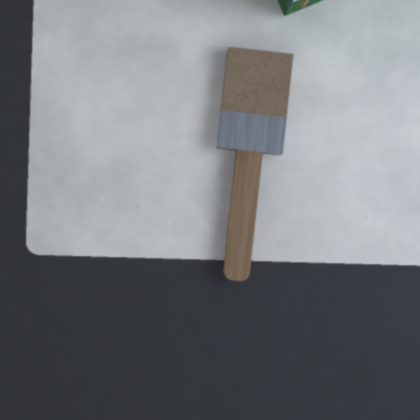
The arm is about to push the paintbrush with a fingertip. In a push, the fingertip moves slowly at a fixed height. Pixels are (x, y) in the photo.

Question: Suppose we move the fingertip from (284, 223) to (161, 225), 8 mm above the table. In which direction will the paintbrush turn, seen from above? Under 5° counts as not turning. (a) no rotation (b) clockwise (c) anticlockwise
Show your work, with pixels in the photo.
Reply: In the photo, it goes mostly left.
The center of mass is at (250, 144).
The push's line passes below the center of mass.
Pushing left, below the center of mass, turns it clockwise.
Answer: b
